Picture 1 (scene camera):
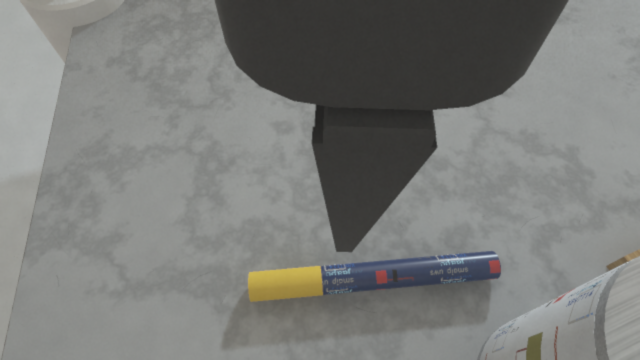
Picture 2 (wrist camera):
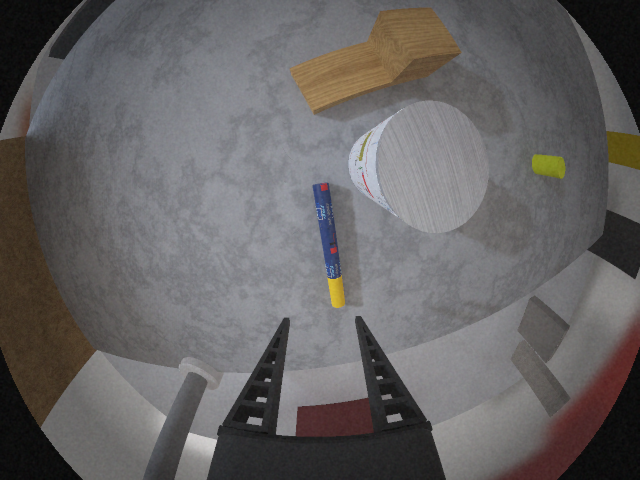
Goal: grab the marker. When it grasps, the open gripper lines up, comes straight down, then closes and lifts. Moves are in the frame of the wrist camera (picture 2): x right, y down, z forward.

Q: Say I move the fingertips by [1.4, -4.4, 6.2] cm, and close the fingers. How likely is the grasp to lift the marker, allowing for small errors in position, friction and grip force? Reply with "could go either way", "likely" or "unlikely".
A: unlikely

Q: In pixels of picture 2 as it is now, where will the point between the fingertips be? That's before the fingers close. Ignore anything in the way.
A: [335, 255]

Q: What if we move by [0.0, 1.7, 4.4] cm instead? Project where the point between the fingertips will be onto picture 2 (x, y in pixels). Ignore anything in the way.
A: [321, 319]

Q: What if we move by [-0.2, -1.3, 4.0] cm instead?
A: [319, 290]
